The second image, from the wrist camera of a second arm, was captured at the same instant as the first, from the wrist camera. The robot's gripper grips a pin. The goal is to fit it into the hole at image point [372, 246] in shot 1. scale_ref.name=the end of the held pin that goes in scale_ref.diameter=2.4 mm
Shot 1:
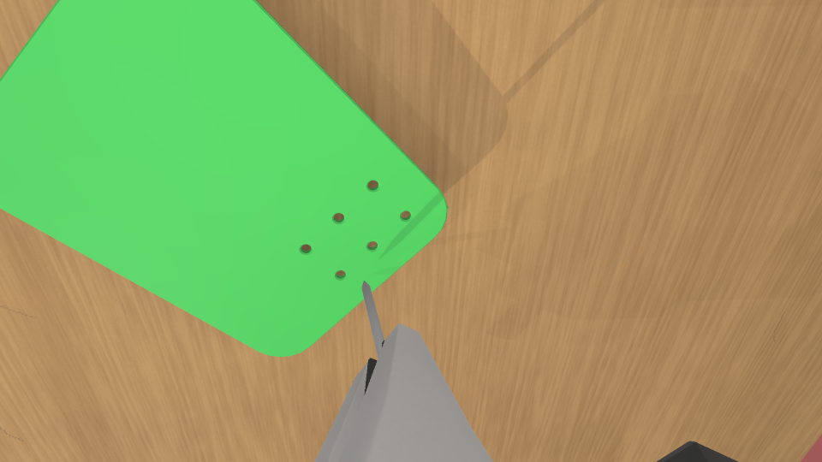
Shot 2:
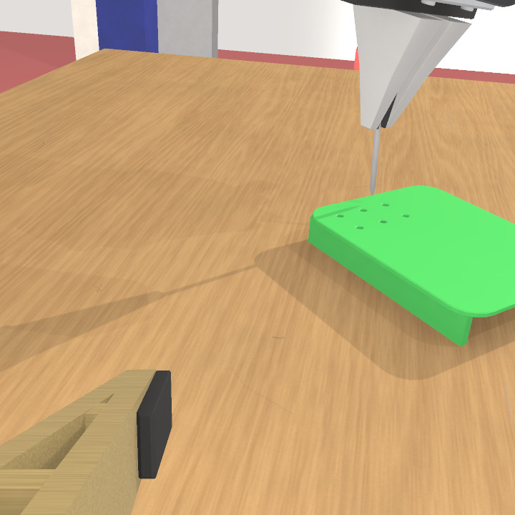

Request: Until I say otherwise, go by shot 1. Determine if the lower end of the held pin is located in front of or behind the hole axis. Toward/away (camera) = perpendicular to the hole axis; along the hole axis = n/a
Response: behind
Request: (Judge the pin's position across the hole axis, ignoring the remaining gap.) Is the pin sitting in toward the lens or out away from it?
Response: out
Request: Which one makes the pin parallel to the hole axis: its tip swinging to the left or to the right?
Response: right
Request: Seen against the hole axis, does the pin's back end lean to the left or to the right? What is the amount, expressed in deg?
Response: right, 3 degrees
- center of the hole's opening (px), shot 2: (363, 210)
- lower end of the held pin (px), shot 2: (371, 195)
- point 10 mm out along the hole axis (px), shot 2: (366, 188)
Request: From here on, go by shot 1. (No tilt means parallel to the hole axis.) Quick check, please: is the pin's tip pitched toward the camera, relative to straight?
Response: No
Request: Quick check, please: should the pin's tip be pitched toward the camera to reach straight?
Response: Yes
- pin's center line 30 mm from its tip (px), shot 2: (377, 131)
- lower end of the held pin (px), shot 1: (364, 281)
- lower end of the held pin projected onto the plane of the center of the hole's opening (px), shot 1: (363, 274)
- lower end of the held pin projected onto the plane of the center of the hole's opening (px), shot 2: (371, 202)
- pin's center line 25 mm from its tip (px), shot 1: (378, 336)
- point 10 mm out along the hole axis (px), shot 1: (376, 265)
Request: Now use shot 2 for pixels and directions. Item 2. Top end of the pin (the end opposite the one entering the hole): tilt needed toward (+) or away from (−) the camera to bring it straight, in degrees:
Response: -4°
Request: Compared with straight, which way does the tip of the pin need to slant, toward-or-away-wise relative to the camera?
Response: Toward the camera
